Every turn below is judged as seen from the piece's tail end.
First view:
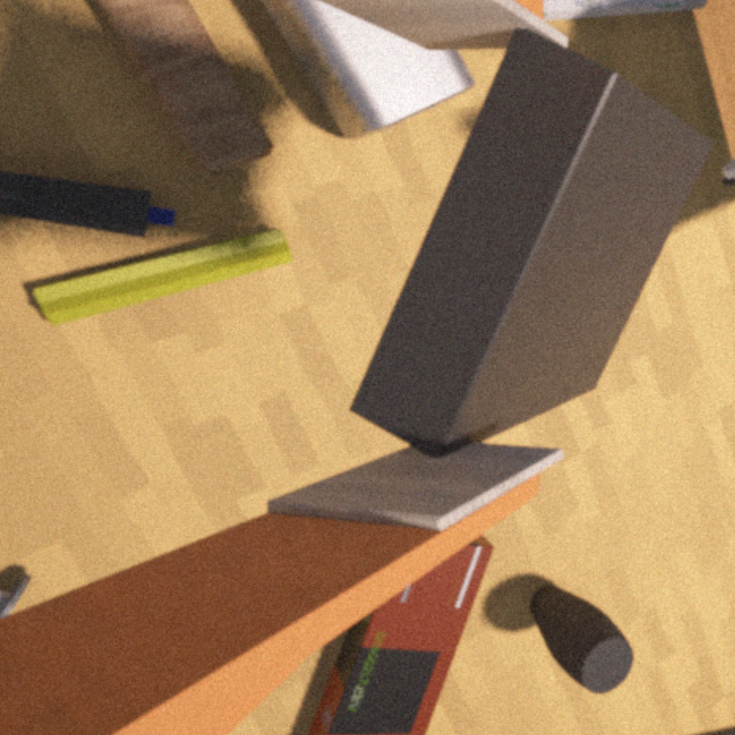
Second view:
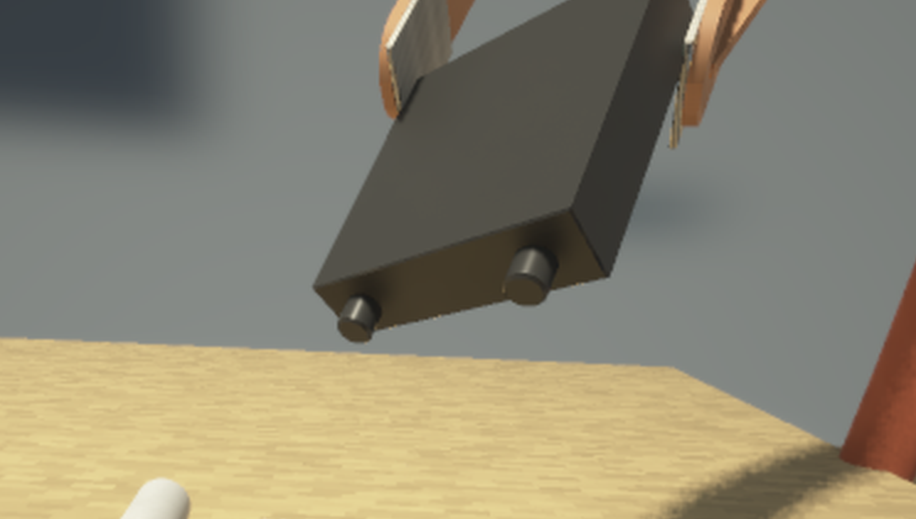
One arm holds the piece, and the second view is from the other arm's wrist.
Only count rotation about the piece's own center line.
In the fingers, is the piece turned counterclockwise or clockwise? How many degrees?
clockwise, 25°
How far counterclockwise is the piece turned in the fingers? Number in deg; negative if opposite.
-25
